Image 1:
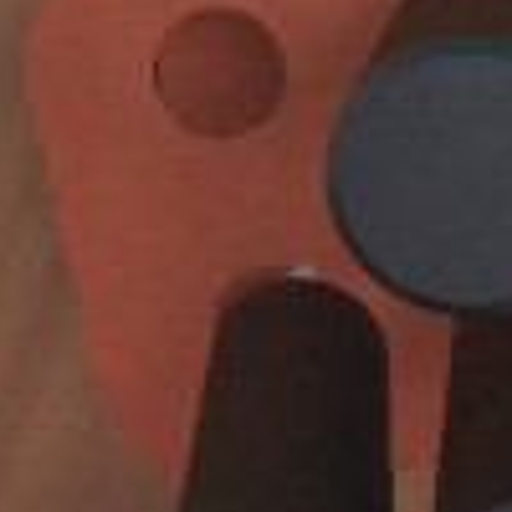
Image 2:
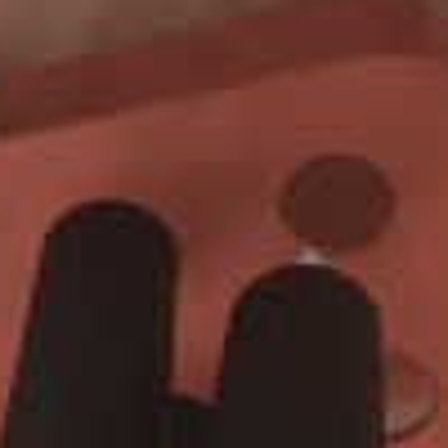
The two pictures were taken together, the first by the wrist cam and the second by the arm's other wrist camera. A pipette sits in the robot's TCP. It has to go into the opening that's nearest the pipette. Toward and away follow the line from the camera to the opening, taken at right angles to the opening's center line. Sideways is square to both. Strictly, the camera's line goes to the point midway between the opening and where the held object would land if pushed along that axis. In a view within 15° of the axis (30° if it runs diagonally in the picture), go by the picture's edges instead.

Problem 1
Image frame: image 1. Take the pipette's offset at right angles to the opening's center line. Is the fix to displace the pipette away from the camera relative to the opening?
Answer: Yes
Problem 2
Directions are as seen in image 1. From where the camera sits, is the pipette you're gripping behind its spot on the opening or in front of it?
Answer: In front
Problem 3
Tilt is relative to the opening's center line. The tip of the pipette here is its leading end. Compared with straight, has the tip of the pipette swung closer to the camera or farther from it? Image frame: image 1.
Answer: closer
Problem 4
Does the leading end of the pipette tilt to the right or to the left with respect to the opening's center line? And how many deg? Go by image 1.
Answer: left, 7 deg
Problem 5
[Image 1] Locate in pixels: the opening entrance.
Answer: (276, 329)
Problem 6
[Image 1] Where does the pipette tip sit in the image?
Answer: (306, 272)
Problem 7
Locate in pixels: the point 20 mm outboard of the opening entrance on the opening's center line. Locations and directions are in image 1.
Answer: (248, 393)
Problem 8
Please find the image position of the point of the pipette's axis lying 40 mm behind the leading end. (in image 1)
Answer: (290, 460)
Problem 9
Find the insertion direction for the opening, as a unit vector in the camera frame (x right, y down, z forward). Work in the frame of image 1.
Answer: [0.17, -0.16, 0.97]
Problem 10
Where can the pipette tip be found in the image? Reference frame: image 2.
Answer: (311, 256)
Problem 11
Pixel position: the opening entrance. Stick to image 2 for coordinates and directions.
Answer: (337, 206)
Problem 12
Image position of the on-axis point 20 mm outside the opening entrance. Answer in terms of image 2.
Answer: (350, 296)
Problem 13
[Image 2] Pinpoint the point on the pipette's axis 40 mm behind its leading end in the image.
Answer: (297, 425)
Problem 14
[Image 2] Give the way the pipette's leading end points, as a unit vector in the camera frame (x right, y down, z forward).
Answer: [0.09, -0.28, 0.96]
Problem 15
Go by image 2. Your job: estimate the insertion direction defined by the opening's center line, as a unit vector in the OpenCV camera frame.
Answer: [0.00, -0.39, 0.92]
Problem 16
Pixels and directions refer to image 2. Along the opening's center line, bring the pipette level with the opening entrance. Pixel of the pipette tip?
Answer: (310, 255)
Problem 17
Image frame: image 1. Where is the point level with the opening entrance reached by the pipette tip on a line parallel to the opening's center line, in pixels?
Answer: (306, 271)
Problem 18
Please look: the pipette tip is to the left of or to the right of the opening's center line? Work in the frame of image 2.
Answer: left
